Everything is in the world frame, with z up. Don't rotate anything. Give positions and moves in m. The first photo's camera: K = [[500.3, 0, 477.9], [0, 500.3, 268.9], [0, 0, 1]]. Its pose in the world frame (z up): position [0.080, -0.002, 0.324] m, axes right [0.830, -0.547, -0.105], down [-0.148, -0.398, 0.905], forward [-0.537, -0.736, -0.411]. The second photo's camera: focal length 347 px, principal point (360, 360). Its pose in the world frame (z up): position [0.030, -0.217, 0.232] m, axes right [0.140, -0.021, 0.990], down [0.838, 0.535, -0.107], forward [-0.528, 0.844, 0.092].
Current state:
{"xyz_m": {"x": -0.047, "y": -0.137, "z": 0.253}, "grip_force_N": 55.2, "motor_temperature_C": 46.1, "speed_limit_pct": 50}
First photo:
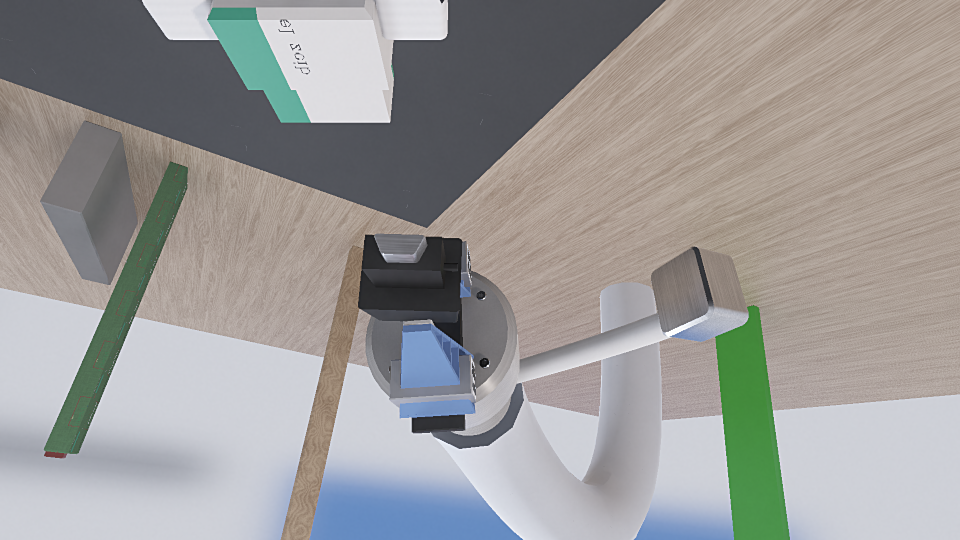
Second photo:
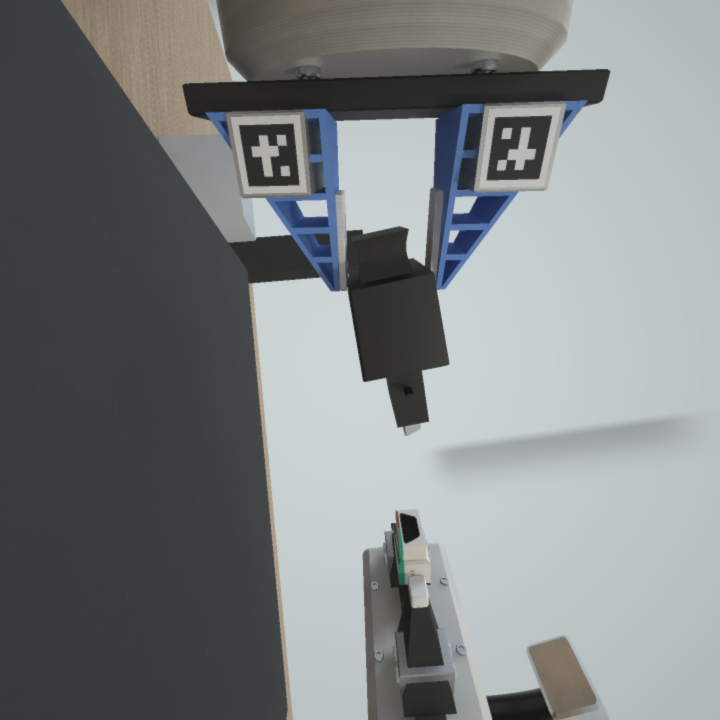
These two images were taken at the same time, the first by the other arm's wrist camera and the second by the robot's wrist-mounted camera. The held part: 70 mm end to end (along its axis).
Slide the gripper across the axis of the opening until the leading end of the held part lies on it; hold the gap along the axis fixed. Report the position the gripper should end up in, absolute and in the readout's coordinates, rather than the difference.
{"x": -0.049, "y": -0.136, "z": 0.252}

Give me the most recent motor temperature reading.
46.1 C
